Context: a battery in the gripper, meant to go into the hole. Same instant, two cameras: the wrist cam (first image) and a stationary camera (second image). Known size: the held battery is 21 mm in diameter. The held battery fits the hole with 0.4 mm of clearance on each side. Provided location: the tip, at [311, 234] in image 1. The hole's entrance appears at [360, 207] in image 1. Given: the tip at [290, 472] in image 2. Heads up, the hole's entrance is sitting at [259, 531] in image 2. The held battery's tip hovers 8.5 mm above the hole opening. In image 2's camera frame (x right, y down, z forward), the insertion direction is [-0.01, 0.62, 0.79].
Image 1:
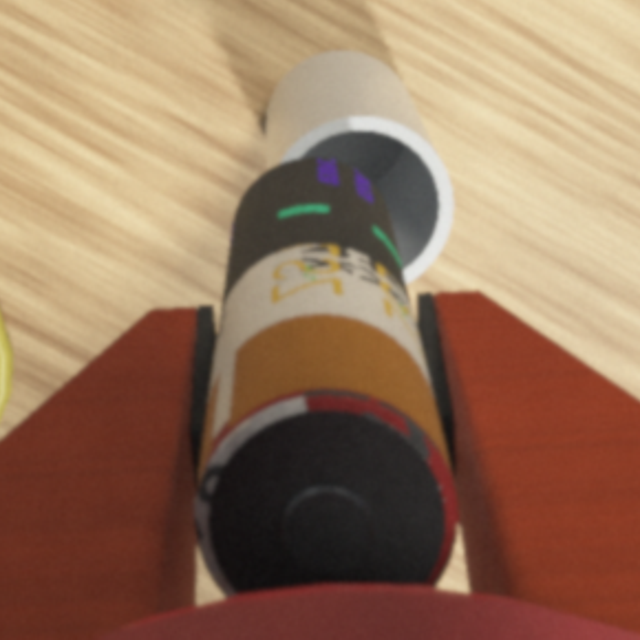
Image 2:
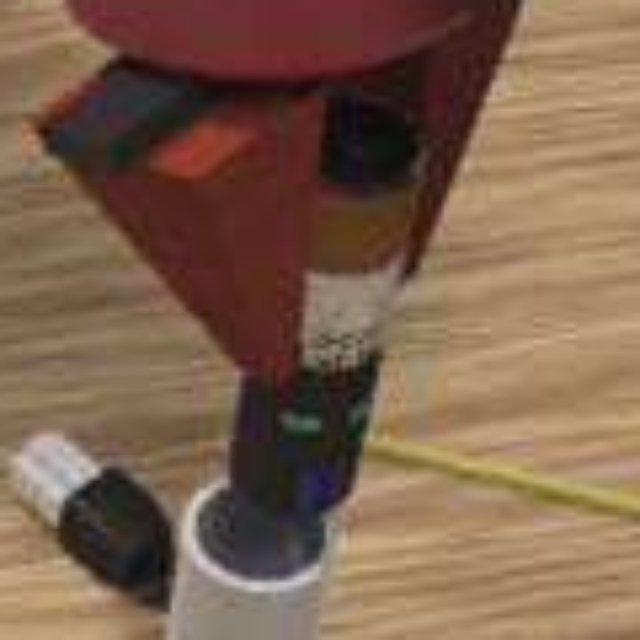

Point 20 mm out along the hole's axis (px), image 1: [372, 257]
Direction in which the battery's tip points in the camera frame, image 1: [0.01, -0.14, 0.99]
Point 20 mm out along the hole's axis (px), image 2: [274, 448]
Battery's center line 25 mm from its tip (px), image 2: [312, 362]
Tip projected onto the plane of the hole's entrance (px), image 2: [284, 507]
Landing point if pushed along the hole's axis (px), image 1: [309, 214]
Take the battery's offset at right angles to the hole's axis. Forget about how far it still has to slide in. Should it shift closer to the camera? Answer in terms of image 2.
Yes
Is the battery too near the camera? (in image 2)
No
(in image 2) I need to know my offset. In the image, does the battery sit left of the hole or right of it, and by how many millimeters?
Right of it, 3 mm
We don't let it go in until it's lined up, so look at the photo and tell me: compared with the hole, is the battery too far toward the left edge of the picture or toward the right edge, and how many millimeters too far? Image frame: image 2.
Toward the right edge, 3 mm
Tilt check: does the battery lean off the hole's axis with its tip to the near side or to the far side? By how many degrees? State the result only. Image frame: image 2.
1° to the near side
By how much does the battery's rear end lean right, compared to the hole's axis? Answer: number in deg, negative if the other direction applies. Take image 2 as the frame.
1
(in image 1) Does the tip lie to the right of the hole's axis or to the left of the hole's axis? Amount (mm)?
7 mm left
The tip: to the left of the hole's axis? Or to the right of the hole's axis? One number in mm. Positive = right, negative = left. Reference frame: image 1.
-7
